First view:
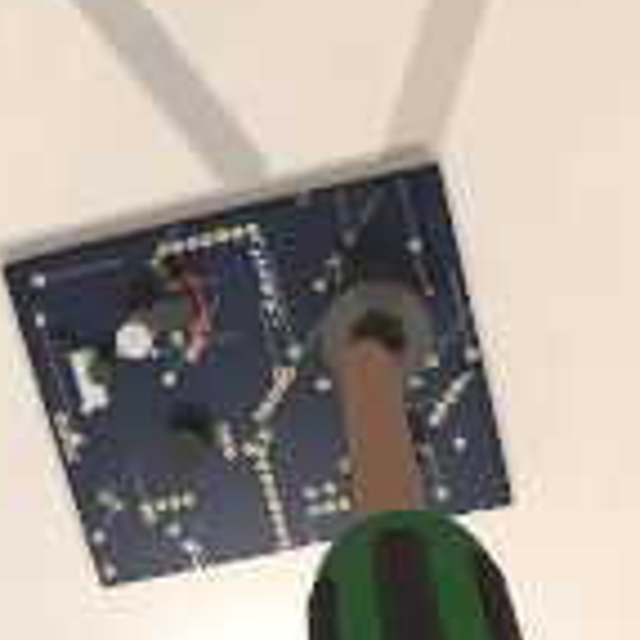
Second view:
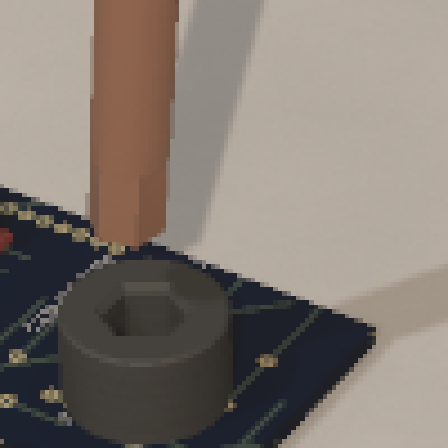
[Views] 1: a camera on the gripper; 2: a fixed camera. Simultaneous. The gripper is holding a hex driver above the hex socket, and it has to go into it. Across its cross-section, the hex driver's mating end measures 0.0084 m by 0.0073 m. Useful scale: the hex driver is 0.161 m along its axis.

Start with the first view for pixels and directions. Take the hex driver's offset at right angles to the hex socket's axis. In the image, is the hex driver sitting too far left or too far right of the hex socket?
Left

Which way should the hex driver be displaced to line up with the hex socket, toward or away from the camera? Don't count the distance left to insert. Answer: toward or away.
toward

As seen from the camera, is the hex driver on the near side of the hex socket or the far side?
far

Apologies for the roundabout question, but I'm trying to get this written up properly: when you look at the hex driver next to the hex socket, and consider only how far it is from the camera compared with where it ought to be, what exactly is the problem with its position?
It's too far from the camera

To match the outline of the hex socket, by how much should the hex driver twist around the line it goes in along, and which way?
Anticlockwise, 12°.

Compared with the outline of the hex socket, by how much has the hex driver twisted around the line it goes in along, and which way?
Clockwise, 12°.

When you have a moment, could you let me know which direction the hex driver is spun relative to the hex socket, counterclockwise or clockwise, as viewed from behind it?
Clockwise

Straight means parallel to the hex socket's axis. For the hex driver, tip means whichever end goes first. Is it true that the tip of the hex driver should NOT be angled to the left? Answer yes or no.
yes

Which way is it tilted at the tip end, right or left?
left

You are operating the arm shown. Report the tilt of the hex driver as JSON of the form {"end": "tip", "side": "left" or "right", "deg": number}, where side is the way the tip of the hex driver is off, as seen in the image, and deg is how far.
{"end": "tip", "side": "left", "deg": 5}
